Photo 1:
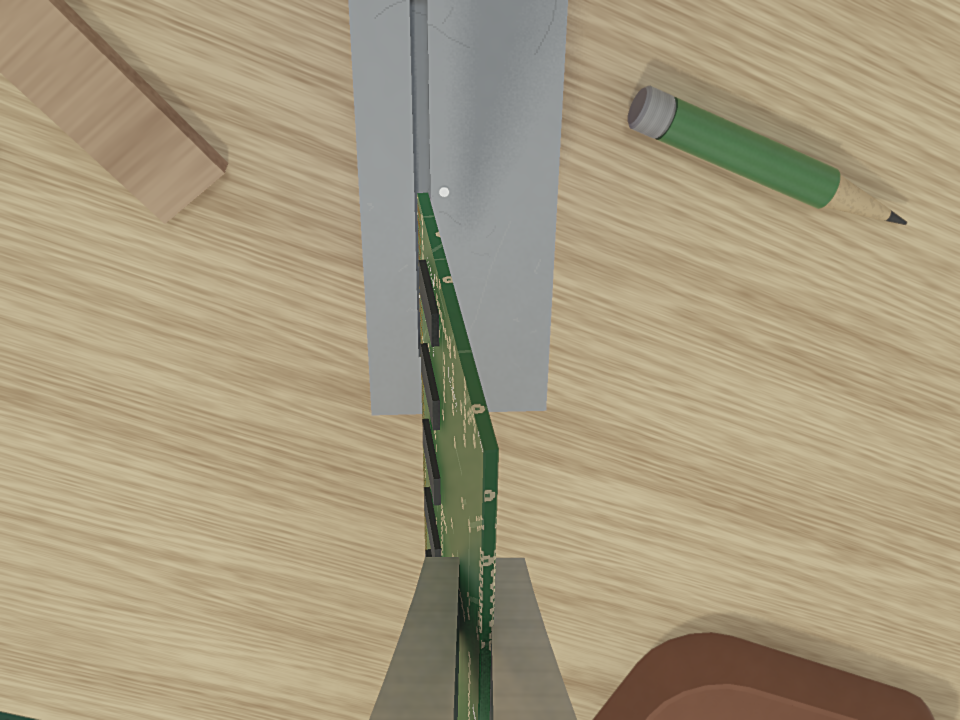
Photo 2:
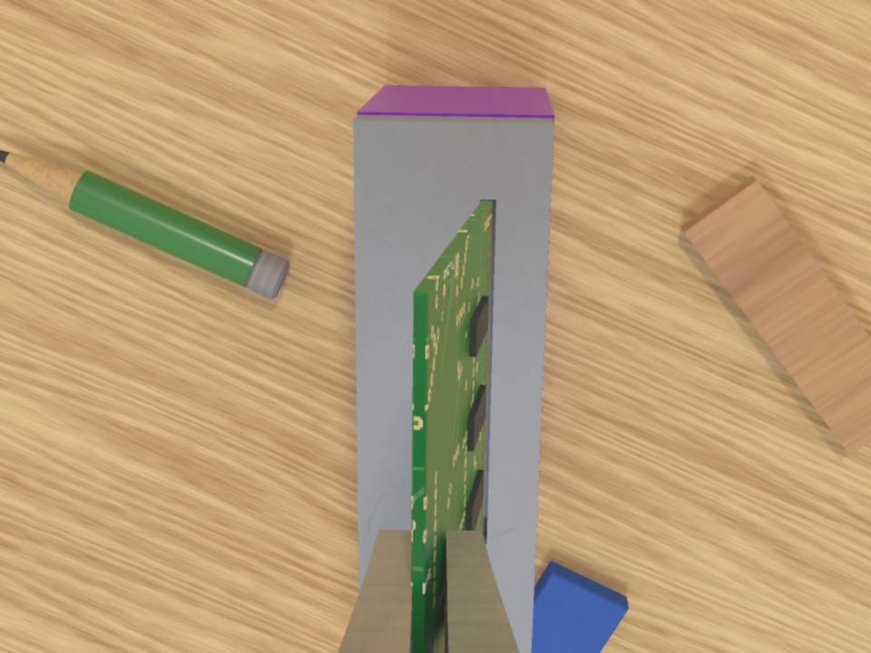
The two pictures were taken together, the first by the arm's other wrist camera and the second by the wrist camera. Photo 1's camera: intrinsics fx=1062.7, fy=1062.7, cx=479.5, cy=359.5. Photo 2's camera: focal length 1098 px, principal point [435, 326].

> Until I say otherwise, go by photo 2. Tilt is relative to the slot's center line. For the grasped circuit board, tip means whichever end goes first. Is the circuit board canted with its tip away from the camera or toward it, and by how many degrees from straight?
Tip away from the camera, 2°

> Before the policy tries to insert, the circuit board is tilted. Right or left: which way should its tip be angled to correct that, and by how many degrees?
Left, 6 degrees

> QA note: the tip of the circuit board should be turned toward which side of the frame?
Left

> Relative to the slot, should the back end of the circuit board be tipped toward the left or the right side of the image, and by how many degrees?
Toward the right side, 6 degrees

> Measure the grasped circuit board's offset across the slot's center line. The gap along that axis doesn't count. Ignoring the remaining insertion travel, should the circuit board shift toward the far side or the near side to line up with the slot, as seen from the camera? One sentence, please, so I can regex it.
It should shift toward the far side.
